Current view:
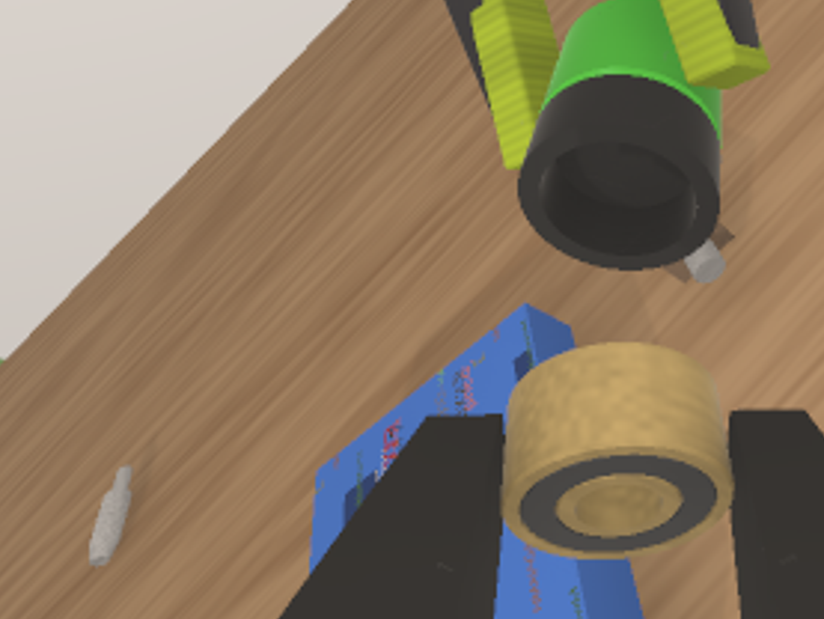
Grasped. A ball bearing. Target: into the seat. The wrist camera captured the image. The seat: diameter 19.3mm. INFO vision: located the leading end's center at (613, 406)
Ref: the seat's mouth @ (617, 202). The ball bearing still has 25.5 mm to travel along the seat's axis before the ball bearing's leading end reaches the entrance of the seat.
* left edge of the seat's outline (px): (539, 189)
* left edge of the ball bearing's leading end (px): (507, 407)
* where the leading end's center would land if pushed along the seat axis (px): (641, 199)

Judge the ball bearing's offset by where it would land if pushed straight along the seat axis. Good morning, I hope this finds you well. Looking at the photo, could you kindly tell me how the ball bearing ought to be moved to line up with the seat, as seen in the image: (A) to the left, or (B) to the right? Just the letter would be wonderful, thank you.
A

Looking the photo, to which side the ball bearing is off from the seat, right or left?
Right

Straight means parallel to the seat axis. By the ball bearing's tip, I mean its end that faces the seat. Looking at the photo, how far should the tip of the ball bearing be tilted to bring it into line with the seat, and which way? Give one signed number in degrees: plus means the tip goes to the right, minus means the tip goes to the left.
11°

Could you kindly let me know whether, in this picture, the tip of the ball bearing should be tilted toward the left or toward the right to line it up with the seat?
The tip should be tilted toward the right.

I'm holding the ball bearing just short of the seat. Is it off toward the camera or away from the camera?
It's off toward the camera.

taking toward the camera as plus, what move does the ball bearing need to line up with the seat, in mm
-1.0 mm
